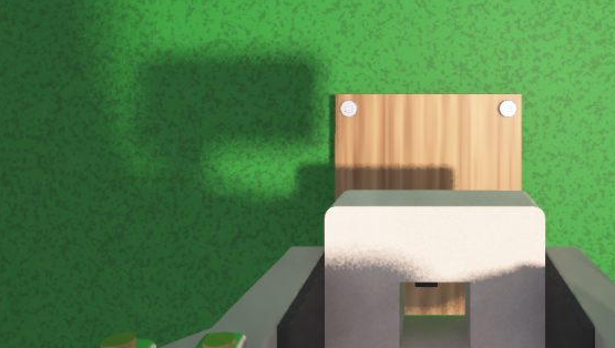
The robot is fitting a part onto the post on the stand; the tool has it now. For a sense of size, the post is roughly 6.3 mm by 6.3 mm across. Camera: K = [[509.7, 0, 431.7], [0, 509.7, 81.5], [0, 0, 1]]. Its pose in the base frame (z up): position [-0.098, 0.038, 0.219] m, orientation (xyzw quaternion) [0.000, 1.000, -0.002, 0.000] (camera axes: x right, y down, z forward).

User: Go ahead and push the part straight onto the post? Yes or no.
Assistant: Yes. It's lined up and straight, so guide it straight on.
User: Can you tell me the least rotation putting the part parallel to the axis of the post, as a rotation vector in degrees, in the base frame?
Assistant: [-1, 0, 0]
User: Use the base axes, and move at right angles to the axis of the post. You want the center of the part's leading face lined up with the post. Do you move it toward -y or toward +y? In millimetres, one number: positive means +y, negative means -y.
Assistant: 0
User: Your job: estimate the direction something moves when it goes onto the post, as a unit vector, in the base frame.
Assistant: [0.00, 0.00, -1.00]
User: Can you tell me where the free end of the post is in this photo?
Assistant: [426, 275]
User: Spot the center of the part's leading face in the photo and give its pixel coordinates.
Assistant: [434, 285]
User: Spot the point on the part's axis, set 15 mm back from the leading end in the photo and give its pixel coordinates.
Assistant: [434, 309]
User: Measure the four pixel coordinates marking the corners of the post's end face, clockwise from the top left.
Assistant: [414, 264], [437, 264], [437, 287], [414, 287]
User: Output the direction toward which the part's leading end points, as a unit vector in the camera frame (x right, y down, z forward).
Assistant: [0.00, 0.01, 1.00]
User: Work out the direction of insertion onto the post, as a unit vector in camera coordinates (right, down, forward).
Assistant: [0.00, 0.00, 1.00]
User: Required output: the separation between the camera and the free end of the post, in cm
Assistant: 15.2 cm
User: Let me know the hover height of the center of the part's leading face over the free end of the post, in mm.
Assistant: 6 mm
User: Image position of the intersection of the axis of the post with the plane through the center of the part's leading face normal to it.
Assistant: [426, 284]
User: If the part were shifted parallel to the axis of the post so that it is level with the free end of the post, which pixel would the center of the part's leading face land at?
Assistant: [434, 276]
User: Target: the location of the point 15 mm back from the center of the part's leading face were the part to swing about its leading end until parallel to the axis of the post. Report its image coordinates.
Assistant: [434, 310]
